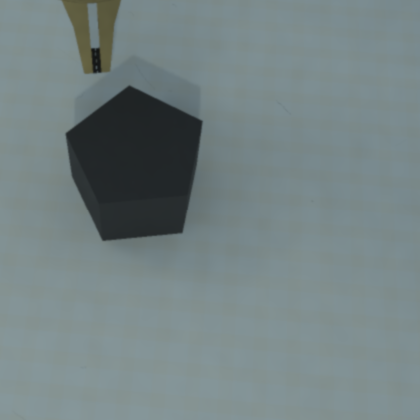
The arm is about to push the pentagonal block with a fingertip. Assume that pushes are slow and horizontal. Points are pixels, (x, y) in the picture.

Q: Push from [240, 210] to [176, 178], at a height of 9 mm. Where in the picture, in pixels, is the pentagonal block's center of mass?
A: [136, 168]

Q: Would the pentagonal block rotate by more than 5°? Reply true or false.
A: true
